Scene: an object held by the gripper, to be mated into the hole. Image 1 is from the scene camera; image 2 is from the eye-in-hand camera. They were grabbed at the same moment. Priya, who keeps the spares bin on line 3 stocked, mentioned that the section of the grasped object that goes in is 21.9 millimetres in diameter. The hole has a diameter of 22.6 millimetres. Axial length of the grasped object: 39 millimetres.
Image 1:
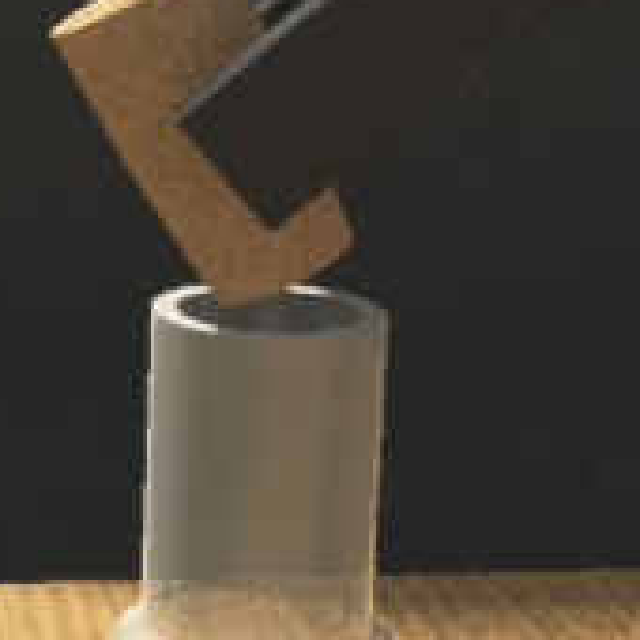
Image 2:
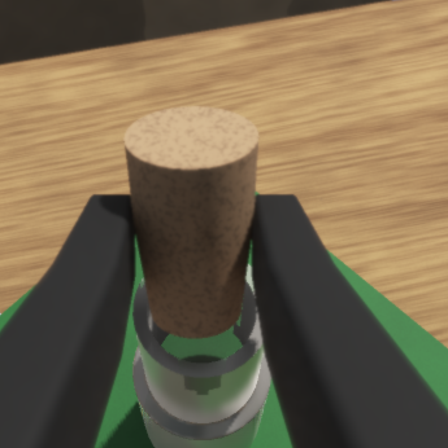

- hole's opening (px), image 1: (268, 309)
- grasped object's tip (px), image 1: (285, 269)
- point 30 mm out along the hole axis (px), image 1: (279, 66)
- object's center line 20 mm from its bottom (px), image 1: (209, 124)
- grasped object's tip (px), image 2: (196, 307)
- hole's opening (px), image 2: (201, 309)
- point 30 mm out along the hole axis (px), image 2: (201, 247)
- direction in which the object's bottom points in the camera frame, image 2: [0.02, 0.85, 0.52]
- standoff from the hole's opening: 5.4 mm
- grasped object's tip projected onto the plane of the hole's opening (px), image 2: (196, 317)
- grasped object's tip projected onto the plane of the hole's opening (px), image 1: (283, 312)

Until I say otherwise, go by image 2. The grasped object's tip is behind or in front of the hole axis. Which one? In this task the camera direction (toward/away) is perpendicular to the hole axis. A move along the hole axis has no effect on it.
in front

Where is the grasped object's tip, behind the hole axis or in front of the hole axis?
in front

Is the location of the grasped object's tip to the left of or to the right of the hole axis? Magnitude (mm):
1.2 mm left

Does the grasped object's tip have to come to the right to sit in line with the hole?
yes

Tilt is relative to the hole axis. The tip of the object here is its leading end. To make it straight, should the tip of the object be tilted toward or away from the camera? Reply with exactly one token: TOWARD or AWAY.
AWAY

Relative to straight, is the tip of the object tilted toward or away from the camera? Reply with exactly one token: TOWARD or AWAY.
TOWARD

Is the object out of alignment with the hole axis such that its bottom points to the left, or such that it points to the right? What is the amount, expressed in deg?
1 deg right

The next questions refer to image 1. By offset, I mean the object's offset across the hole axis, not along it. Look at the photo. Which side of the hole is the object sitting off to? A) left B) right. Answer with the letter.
B
